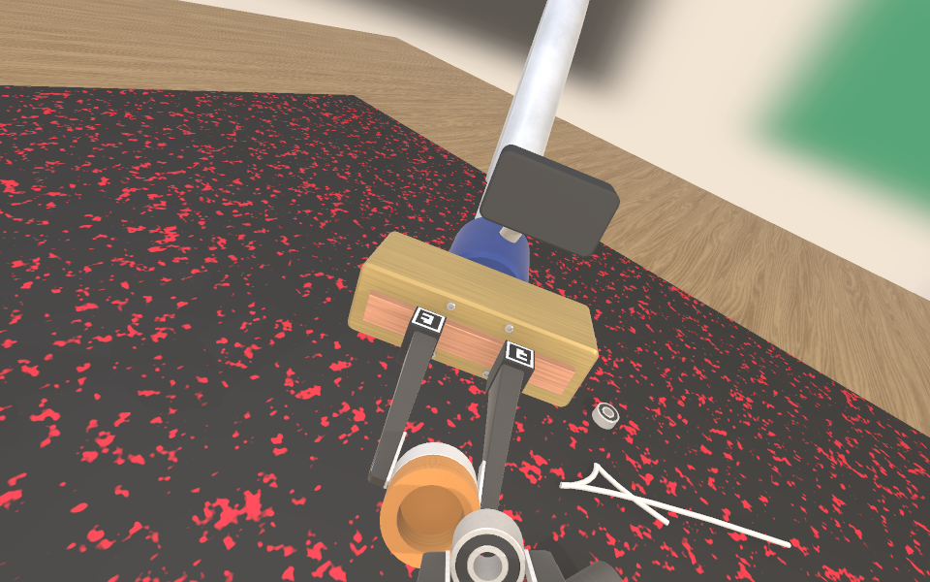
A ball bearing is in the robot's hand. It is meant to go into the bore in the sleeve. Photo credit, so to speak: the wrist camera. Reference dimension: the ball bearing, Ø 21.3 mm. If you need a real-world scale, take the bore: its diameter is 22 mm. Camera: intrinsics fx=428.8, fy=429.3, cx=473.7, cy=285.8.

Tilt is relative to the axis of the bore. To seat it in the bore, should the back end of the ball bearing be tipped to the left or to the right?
right

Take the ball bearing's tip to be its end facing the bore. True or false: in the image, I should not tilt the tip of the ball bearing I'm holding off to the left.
False

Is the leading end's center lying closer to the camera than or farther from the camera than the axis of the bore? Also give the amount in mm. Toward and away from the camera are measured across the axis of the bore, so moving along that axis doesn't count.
2.6 mm farther

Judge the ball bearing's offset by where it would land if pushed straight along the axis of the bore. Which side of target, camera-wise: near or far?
Far.

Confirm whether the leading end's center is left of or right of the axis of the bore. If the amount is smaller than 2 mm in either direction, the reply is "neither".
Right

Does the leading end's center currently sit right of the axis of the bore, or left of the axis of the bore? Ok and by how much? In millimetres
17.6 mm right

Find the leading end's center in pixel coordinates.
(487, 543)

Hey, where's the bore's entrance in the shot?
(430, 518)

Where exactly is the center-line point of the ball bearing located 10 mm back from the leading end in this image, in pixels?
(487, 565)

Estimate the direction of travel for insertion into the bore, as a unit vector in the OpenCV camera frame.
[-0.05, 0.00, 1.00]

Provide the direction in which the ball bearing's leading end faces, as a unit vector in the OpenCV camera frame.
[0.03, -0.01, 1.00]

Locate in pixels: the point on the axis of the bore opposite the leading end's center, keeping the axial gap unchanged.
(428, 539)

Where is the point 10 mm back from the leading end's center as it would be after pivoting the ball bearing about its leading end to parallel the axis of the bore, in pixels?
(490, 565)

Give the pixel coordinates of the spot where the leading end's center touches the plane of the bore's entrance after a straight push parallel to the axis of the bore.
(484, 523)
